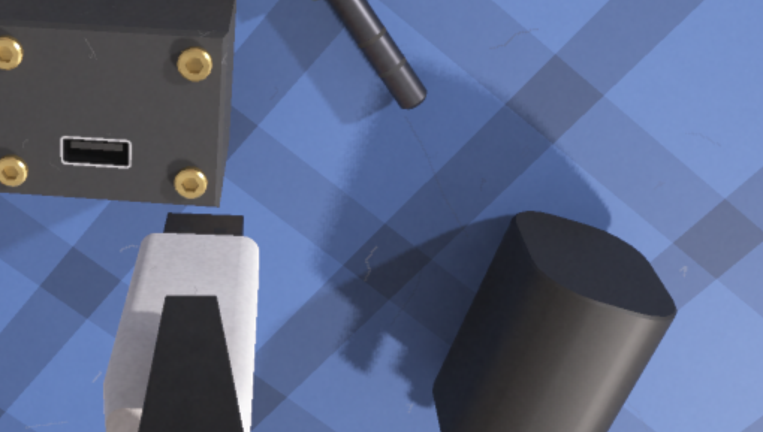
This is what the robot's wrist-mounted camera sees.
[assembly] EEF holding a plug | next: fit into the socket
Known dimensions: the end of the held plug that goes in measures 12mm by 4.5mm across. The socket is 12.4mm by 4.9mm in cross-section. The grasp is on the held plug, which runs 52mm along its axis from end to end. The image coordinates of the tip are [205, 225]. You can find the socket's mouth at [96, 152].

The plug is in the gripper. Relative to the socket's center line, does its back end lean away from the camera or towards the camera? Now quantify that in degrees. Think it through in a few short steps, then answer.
If it were straight, the plug would be seen about 27° from end-on
It's seen about 28° from end-on
Its back end leans 28 - 27 = 1° away from the camera, so its tip points towards the camera
So: away, 1 deg
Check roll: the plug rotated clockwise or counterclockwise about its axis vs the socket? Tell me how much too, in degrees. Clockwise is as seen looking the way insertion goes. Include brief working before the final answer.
Across its tip, its midline runs from [167, 224] to [243, 227]
Matched to the socket, that would run from [167, 223] to [243, 228]
So it's rolled about 2° counterclockwise
So: counterclockwise, 2 deg
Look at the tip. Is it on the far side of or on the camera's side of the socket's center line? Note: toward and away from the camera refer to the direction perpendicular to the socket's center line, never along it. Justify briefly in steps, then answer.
Tip at [205, 225], socket at [96, 152]
Gap along the axis ≈ 29.7 mm
Pushed straight in, it lands at [218, 152]
Its miss has a component of 35.6 px towards the camera
Scale that way ≈ 4.98 px/mm
Offset = 35.6 / 4.98 = 7.1 mm
So: camera's side
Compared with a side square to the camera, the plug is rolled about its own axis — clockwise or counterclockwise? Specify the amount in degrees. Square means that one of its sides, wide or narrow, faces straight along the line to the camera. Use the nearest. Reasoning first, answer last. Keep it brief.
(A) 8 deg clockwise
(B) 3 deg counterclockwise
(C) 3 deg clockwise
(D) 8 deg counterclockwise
Across its tip, its midline runs from [167, 224] to [243, 227]
Square to the camera, that would run from [167, 219] to [243, 231]
So it's rolled about 8° counterclockwise
So: D
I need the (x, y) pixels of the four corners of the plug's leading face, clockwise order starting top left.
[167, 211], [244, 214], [243, 240], [167, 237]
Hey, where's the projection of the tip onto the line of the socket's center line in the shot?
[64, 224]
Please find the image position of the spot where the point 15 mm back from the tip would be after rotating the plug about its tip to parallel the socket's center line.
[197, 273]
